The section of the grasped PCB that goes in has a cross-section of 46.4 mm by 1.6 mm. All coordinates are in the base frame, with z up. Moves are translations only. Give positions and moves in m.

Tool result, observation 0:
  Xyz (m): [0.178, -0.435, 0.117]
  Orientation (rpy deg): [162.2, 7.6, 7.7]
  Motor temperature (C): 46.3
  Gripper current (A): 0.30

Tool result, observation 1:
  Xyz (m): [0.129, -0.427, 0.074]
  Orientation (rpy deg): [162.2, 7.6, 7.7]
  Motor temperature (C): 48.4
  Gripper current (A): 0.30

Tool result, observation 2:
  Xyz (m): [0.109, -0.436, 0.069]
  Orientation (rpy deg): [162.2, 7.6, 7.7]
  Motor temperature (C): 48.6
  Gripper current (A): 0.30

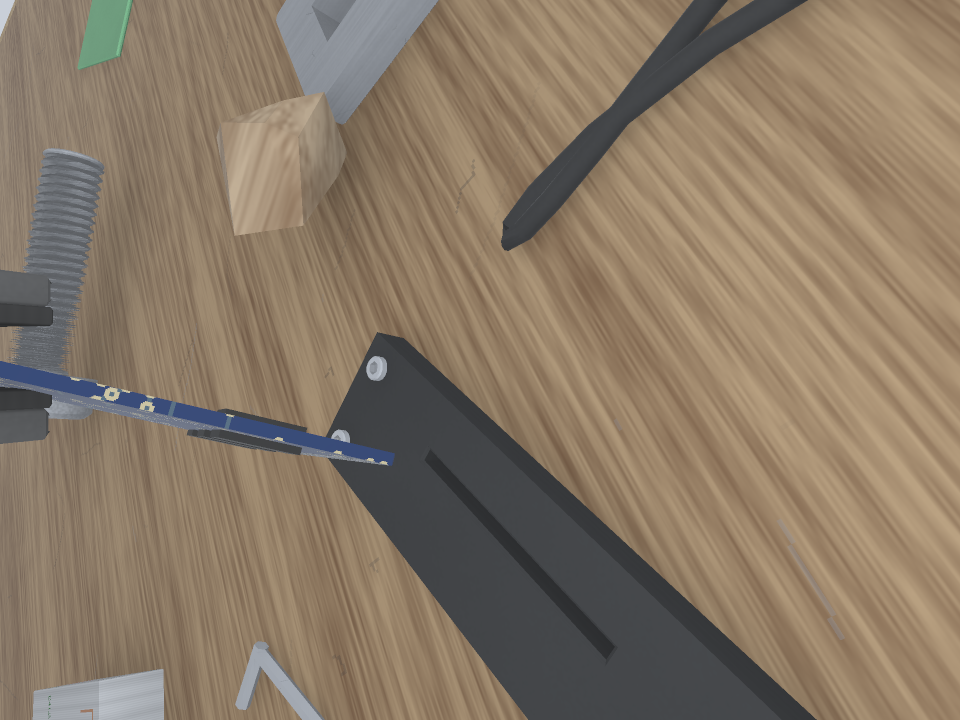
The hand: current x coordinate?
0.109
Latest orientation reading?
[162.2, 7.6, 7.7]
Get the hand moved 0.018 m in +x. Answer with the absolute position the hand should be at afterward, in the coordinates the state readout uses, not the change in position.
[0.127, -0.436, 0.069]
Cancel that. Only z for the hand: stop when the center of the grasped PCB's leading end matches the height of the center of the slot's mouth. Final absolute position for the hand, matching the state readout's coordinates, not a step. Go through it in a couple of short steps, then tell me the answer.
Now at [0.109, -0.436, 0.069]
Move by [0.000, 0.000, -0.022]
x: 0.109 + 0.000 = 0.109
y: -0.436 + 0.000 = -0.436
z: 0.069 - 0.022 = 0.047
Final answer: [0.109, -0.436, 0.047]
